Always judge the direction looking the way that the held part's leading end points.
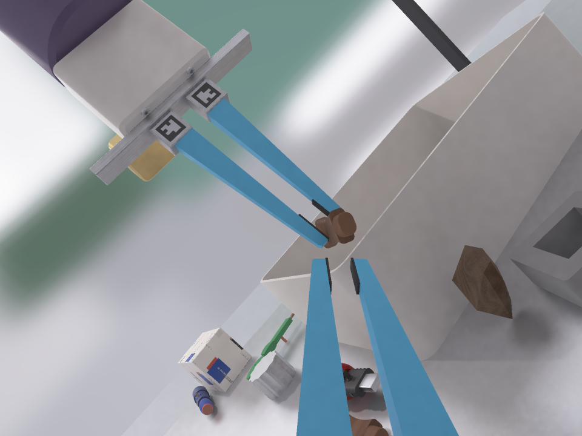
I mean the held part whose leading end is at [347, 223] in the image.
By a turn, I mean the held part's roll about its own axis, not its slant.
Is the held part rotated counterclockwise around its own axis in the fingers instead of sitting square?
yes
